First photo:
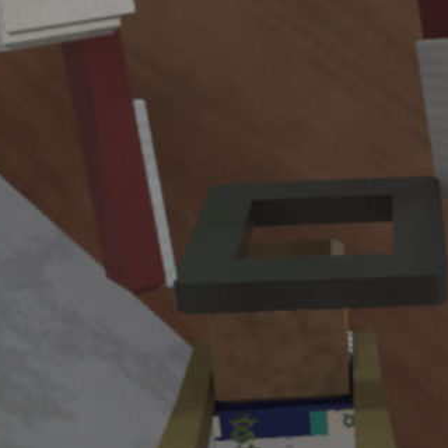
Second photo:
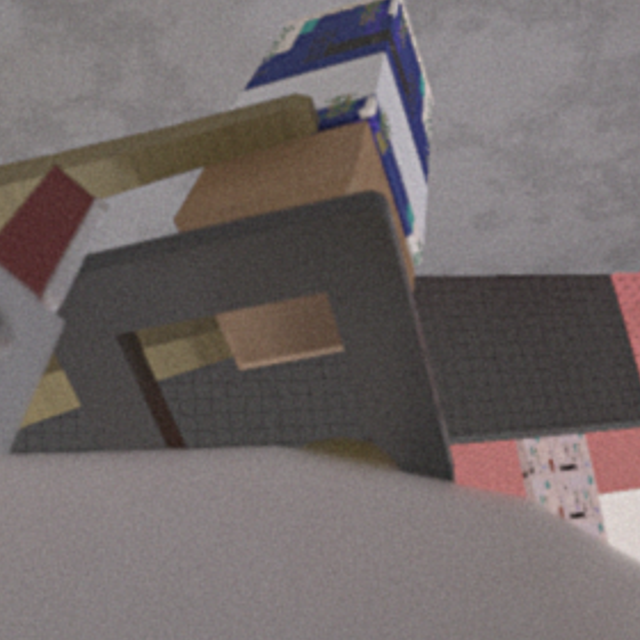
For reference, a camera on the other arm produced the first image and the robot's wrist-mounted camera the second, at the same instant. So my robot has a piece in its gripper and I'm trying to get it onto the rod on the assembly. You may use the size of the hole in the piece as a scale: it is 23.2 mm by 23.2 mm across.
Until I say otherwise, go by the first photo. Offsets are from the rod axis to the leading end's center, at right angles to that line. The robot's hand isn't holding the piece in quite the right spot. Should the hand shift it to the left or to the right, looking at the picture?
It should shift it to the left.
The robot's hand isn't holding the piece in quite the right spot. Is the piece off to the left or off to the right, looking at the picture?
It's off to the right.
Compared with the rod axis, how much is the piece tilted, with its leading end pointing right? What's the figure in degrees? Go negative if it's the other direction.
0
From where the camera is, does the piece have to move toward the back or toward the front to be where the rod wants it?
back
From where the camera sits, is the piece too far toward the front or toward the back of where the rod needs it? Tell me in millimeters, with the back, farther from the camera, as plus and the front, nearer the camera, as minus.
-6.2 mm
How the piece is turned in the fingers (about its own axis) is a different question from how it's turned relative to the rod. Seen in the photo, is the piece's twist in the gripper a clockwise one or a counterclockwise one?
It's a clockwise twist.
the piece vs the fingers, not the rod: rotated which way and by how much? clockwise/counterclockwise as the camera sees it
clockwise, 31°
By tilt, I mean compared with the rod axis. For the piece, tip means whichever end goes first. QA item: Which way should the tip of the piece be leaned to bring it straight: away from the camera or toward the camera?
The tip should be leaned 4° away from the camera.
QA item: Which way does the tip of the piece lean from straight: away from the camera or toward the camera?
The tip leans 4° toward the camera.
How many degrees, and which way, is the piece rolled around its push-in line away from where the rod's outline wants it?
3° clockwise.
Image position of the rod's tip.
(277, 266)
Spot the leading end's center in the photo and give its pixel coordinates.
(320, 253)
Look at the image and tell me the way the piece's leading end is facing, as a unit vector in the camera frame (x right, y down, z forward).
[0.05, 0.94, 0.32]
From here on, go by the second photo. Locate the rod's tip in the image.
(289, 288)
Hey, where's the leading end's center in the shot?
(256, 376)
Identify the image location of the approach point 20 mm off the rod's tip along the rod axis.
(255, 400)
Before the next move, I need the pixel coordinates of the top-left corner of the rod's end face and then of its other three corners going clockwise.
(190, 239), (340, 203), (386, 337), (245, 364)
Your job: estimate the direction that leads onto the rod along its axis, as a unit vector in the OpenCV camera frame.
[0.18, -0.51, 0.84]
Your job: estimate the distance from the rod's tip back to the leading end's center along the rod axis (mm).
5.2 mm
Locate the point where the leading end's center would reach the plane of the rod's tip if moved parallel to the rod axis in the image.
(264, 350)
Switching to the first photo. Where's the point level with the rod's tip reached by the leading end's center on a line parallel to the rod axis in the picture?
(322, 282)
